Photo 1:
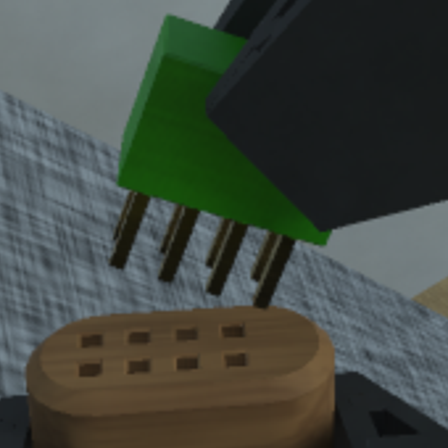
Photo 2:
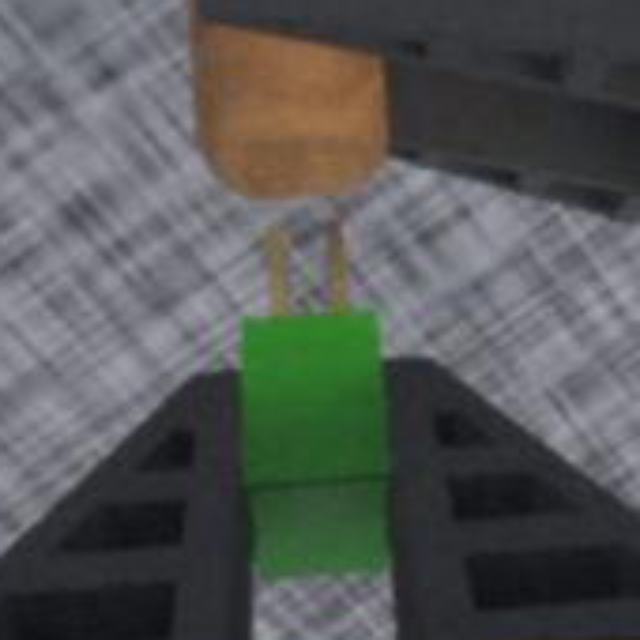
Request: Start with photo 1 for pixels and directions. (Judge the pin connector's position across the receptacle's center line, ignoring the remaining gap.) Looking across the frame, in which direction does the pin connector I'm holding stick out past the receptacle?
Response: To the right.
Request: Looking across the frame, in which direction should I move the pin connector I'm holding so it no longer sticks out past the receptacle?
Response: To the left.
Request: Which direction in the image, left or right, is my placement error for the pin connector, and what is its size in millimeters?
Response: Right, 3.2 mm
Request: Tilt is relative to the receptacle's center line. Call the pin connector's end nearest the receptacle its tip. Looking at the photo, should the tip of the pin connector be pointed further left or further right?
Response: It should be pointed further right.
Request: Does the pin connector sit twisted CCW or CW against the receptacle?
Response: It sits twisted 2° CW.
